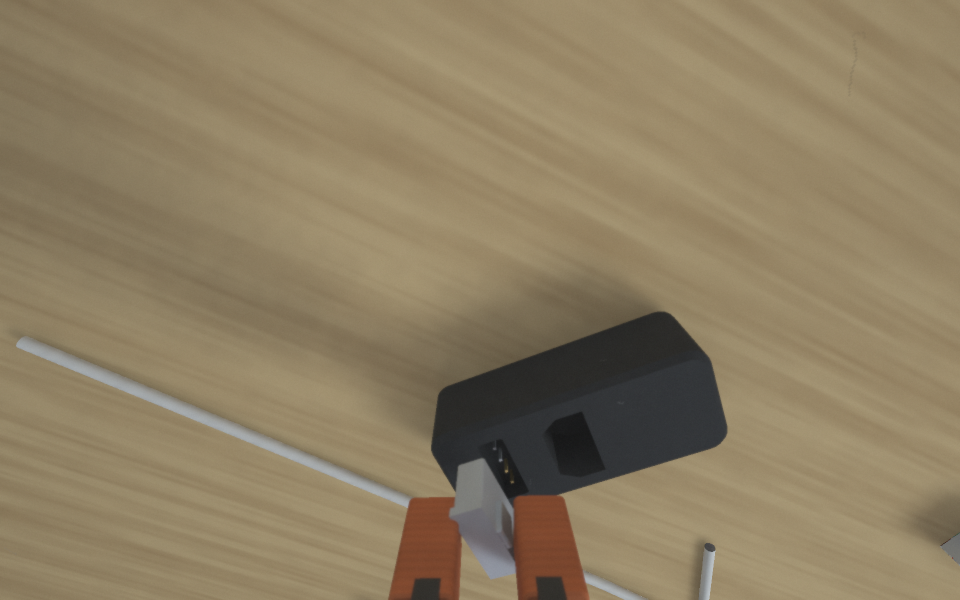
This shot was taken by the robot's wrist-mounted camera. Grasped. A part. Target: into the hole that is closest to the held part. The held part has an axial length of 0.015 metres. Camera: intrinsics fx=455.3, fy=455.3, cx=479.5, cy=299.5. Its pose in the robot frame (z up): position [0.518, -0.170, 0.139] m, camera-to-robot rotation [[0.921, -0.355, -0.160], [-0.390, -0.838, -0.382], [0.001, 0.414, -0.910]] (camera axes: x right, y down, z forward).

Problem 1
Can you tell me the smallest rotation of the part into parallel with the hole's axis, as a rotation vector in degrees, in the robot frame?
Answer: [0, 2, 0]
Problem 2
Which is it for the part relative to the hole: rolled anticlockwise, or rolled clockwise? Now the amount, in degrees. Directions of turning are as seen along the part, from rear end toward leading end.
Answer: anticlockwise, 1.1 degrees
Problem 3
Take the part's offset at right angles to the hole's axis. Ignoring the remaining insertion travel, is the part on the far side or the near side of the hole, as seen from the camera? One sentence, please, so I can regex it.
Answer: It is on the near side.
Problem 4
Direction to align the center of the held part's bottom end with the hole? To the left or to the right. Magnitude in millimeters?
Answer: right, 4 mm
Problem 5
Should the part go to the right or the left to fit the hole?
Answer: It should go to the right.
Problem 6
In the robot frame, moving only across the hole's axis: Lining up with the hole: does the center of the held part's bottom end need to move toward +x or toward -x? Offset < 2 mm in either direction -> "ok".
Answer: +x
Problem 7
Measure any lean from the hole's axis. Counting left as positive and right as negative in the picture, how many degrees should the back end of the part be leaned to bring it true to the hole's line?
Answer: -2.0°
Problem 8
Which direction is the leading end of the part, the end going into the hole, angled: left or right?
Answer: right
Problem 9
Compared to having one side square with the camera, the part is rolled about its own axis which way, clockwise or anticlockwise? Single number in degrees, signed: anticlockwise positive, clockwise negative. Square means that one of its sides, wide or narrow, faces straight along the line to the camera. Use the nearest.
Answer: 24.5
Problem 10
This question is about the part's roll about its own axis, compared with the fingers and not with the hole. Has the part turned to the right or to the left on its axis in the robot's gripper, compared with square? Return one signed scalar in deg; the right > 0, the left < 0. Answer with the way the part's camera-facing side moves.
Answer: -22.9
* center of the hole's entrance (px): x=503, y=470
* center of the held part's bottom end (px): x=487, y=489
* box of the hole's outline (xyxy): [476, 438, 529, 499]
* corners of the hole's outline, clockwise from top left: x=476, y=446, x=501, y=438, x=529, y=492, x=505, y=499
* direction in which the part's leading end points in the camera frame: [0.03, -0.43, 0.90]
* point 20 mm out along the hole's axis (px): x=508, y=538
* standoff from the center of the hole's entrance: 9 mm
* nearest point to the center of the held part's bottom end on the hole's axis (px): x=505, y=499
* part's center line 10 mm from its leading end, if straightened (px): x=488, y=525
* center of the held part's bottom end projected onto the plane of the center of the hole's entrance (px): x=486, y=461
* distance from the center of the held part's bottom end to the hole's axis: 5 mm
